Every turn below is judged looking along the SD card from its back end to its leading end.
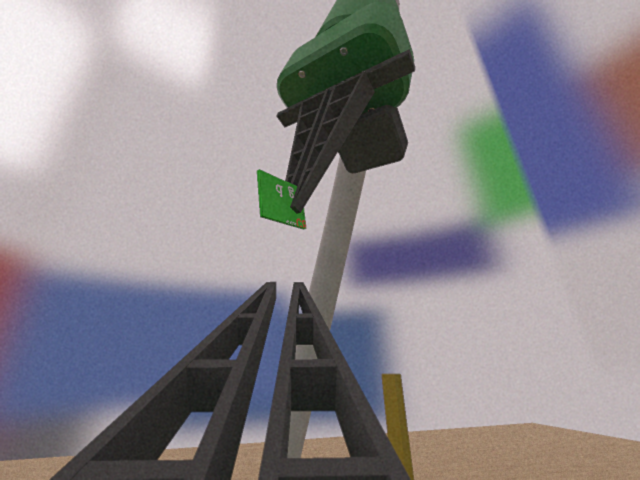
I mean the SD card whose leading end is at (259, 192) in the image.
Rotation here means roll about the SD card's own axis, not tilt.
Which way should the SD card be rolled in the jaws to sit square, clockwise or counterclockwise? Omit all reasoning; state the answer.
counterclockwise
